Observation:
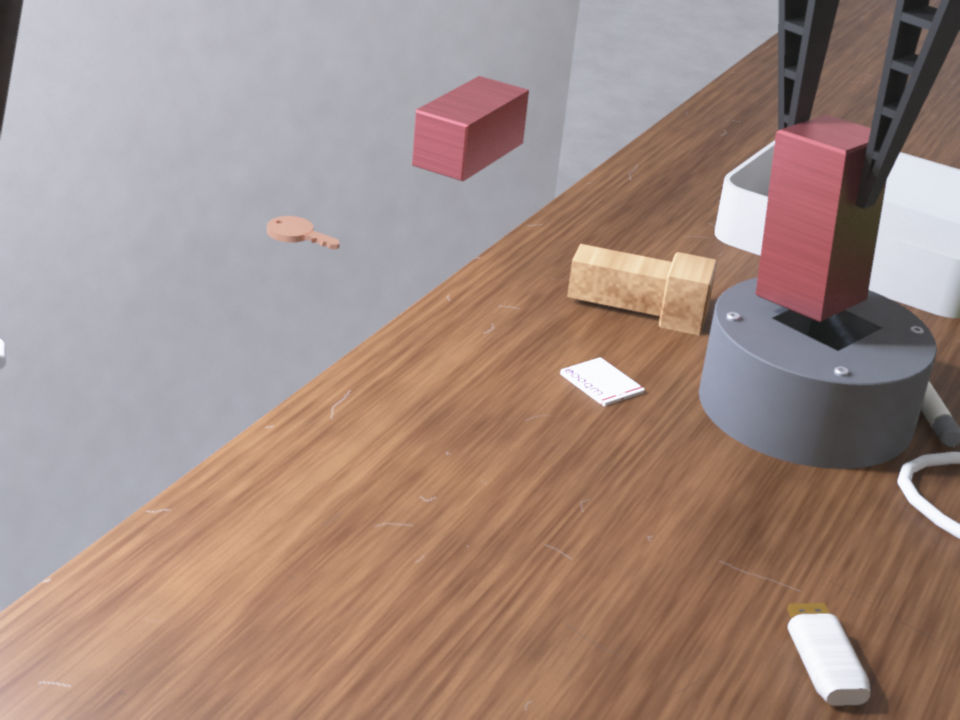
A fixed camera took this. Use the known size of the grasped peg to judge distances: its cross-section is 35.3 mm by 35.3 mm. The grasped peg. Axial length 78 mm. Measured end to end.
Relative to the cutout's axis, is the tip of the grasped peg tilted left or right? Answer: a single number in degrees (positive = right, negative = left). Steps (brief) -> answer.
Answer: Tip at x=810, y=299
50 mm back along its center line: x=826, y=194
If it were straight, that would be at x=834, y=197
The difference has a component of 8.6 px left
At about 2.36 px/mm, that's 8.6 / 2.36 = 3.6 mm
Its upper end leans asin(3.6 / 50) = 4° that way, so its tip points right
Final answer: +4

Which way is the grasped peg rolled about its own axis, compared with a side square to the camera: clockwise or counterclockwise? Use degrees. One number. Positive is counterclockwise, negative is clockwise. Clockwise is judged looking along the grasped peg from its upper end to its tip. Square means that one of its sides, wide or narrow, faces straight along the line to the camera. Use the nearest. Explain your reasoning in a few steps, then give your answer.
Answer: Across its tip, its midline runs from x=781, y=287 to x=841, y=311
Square to the camera, that would run from x=773, y=294 to x=848, y=304
So it's rolled about 33° clockwise
Final answer: -33

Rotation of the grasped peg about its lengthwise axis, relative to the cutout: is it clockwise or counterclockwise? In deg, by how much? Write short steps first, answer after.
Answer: Across its tip, its midline runs from x=781, y=287 to x=841, y=311
Matched to the cutout, that would run from x=780, y=287 to x=842, y=311
So it's rolled about 2° clockwise
Final answer: Clockwise, 2 degrees

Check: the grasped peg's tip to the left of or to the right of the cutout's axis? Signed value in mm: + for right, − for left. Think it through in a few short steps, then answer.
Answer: Tip at x=810, y=299, cutout at x=827, y=322
Gap along the axis ≈ 8.7 mm
Pushed straight in, it lands at x=807, y=316
Its miss has a component of 21.1 px left
Scale that way ≈ 2.27 px/mm
Offset = 21.1 / 2.27 = 9.3 mm
Final answer: -9.3

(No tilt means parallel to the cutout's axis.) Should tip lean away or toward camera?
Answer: away

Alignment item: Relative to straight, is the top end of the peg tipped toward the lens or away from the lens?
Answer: The top end is tipped 2° away from the lens.

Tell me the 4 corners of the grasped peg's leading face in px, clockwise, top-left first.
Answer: x=758, y=297, x=802, y=277, x=863, y=301, x=819, y=322

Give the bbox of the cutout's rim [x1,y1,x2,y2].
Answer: [771, 296, 882, 351]

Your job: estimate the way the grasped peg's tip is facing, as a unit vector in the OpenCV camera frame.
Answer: [-0.03, 0.89, 0.46]

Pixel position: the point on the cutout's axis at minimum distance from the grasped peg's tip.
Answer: x=831, y=305
